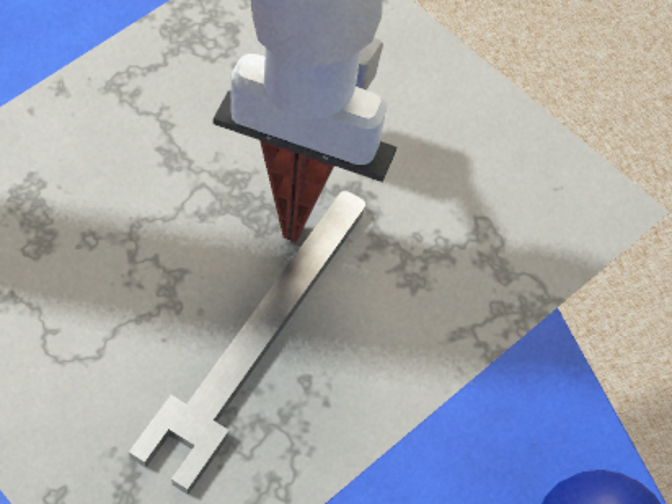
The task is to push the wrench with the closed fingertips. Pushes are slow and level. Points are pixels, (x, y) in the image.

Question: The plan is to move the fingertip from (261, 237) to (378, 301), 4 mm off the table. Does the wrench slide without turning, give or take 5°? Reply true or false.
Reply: false

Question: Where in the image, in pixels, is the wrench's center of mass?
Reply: (253, 341)

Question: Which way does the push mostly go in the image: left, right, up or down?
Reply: right
